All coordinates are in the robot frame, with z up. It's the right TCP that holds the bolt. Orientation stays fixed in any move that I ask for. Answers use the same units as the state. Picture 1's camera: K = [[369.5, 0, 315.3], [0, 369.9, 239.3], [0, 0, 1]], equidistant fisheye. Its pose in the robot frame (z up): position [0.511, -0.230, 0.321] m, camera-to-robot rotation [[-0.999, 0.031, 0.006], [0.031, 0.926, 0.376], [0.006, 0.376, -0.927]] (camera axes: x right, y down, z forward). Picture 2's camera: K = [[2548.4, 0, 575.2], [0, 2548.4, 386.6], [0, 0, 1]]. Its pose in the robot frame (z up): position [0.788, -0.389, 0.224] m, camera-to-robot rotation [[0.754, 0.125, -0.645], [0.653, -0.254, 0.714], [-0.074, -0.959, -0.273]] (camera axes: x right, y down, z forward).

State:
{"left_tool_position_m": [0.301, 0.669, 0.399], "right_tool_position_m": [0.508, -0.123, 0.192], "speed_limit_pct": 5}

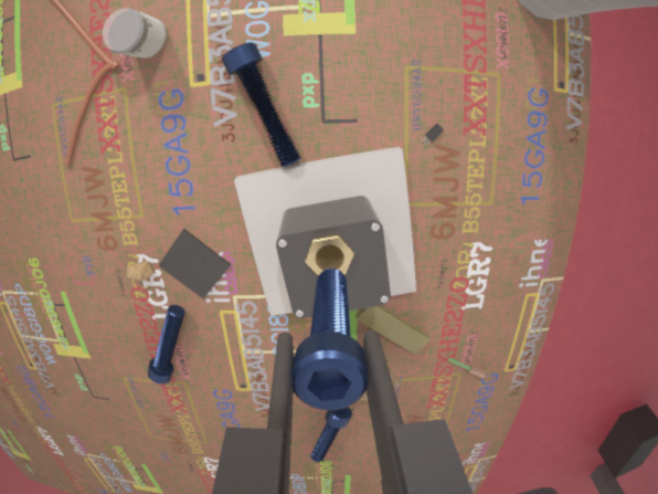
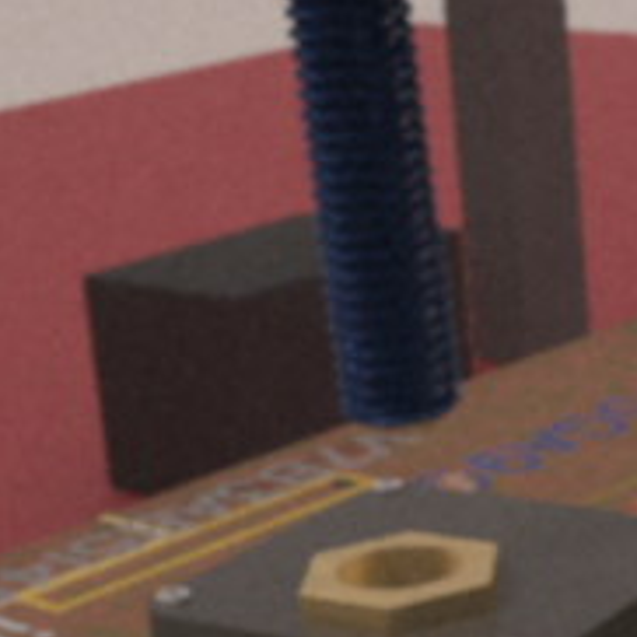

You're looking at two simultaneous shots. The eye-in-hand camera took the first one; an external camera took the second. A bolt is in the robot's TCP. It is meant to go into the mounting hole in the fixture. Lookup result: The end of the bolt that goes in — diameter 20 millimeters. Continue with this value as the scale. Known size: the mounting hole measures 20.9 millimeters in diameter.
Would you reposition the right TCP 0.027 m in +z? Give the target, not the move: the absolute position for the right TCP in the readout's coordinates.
[0.508, -0.123, 0.219]
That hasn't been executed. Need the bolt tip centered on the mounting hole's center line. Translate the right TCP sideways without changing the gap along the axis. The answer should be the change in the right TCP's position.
[0.000, -0.004, 0.000]
